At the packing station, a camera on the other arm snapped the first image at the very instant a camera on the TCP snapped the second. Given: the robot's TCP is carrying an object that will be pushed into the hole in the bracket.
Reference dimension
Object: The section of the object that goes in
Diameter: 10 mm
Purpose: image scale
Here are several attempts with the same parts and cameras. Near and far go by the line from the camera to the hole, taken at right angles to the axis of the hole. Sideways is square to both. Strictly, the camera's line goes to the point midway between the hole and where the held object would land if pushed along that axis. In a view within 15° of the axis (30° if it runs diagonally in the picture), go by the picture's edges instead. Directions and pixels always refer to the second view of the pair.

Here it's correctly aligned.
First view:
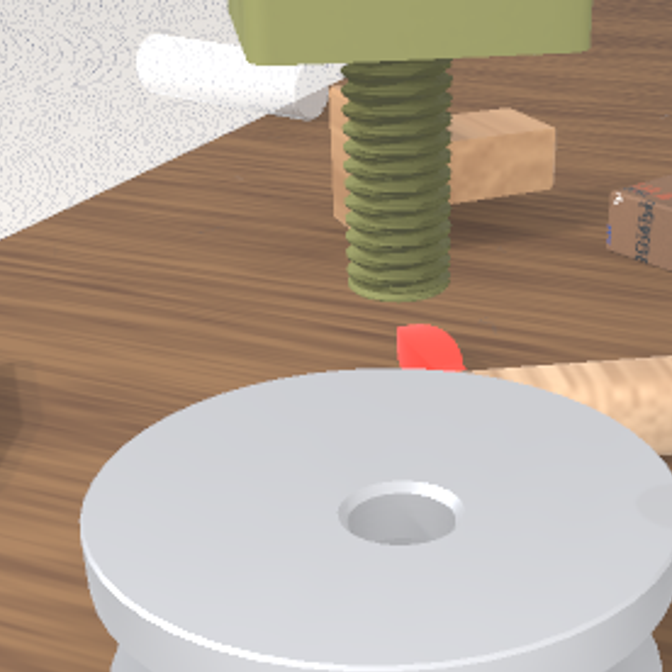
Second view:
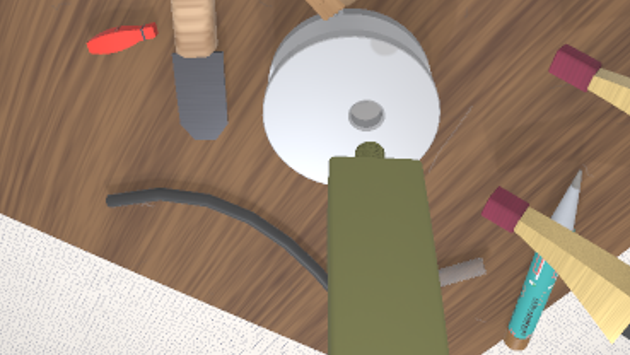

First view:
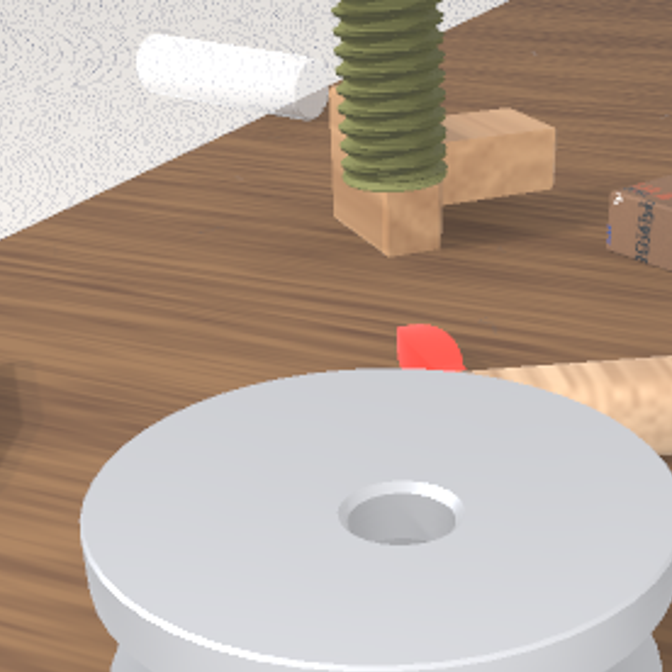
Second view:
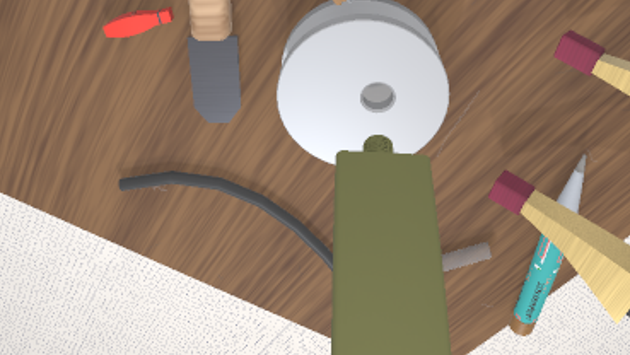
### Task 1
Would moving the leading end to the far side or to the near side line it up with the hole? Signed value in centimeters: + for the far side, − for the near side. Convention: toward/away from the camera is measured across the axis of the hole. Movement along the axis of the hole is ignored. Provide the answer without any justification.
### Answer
0.0
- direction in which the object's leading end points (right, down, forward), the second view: [0.02, -0.79, 0.61]

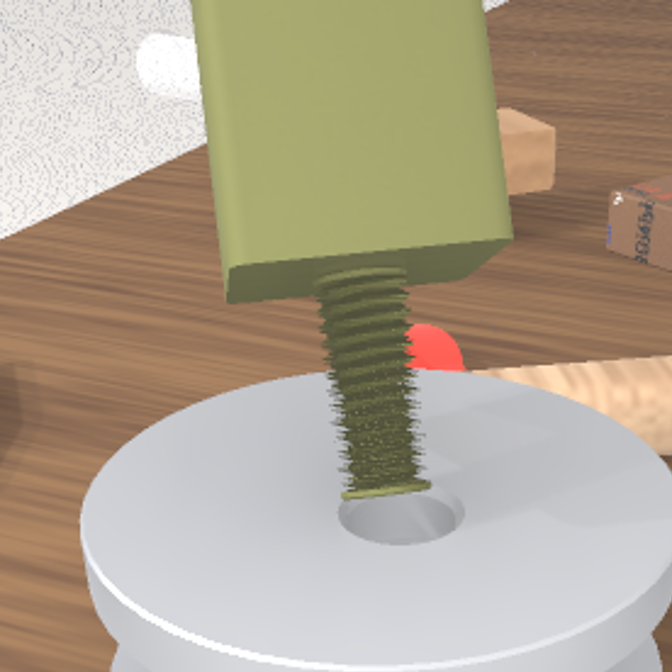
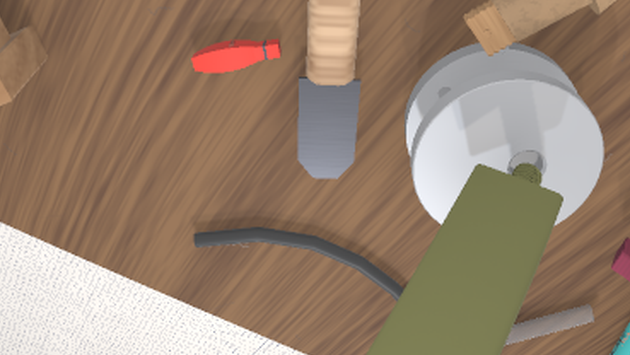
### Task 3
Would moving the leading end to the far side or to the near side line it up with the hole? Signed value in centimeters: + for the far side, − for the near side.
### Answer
-0.1
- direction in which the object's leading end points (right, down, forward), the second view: [0.47, -0.69, 0.55]
